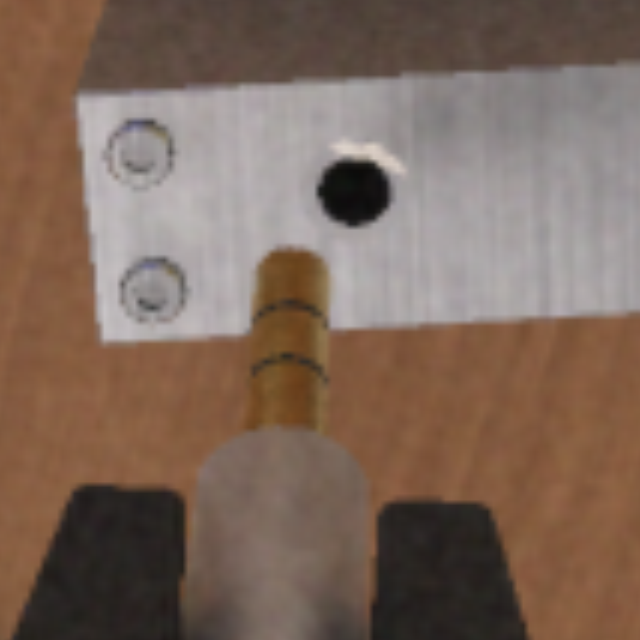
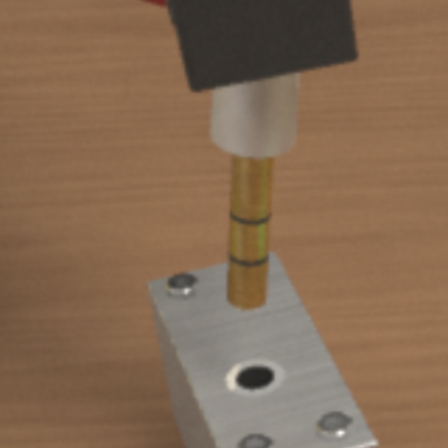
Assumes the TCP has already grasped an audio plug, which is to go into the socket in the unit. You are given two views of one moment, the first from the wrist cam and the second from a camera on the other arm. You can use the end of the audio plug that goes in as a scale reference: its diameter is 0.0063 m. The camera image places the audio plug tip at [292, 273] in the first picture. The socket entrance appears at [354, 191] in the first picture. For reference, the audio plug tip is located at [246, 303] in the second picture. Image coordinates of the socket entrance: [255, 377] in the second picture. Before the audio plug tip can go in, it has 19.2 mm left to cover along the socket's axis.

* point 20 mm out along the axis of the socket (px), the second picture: [239, 281]
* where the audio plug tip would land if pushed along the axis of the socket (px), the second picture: [261, 395]
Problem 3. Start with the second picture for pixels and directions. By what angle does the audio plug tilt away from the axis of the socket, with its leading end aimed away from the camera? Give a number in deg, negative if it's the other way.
-1
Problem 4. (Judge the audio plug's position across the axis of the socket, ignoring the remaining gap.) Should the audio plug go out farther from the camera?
Yes
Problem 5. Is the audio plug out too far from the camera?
No
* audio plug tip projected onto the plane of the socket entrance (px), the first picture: [297, 191]
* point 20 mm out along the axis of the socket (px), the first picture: [355, 277]
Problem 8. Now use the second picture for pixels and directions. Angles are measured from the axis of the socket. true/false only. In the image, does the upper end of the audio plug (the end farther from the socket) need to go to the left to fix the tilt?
true
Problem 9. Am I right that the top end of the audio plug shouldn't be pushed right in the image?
Yes
